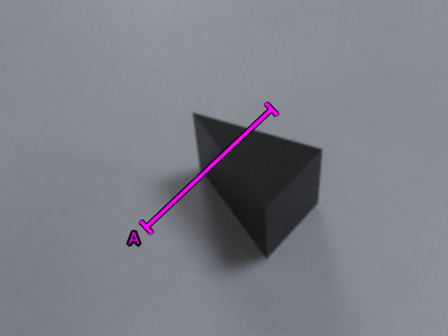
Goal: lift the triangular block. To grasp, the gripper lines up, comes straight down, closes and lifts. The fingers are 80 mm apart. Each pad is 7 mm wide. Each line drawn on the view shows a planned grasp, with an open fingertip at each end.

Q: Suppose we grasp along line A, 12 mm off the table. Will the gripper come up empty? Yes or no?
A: No
